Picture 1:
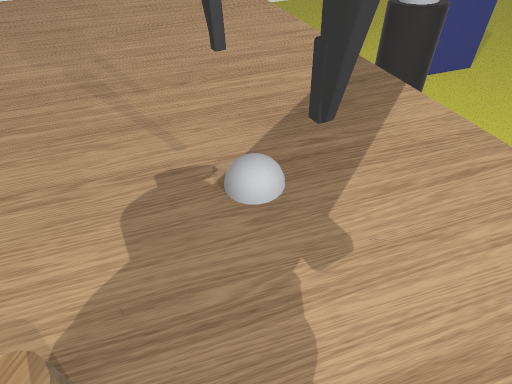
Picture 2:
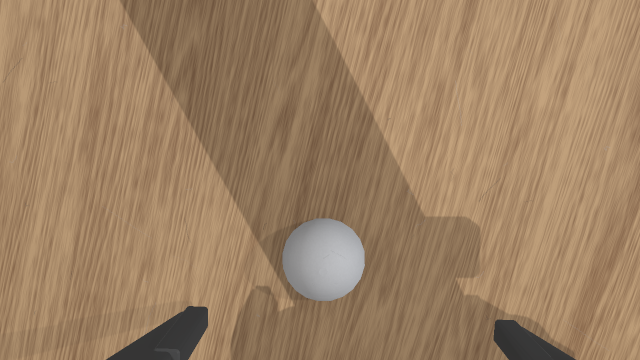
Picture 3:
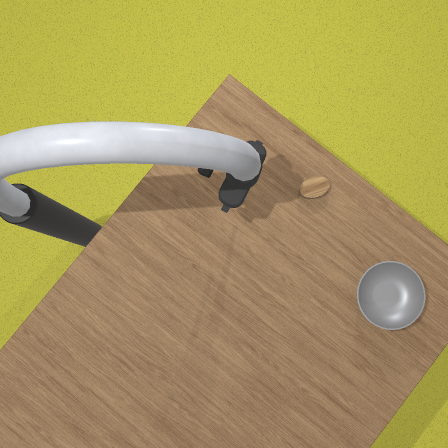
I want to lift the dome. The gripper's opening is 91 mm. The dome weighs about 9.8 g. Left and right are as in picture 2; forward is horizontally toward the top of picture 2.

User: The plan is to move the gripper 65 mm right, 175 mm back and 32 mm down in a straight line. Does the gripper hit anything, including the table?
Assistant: No.
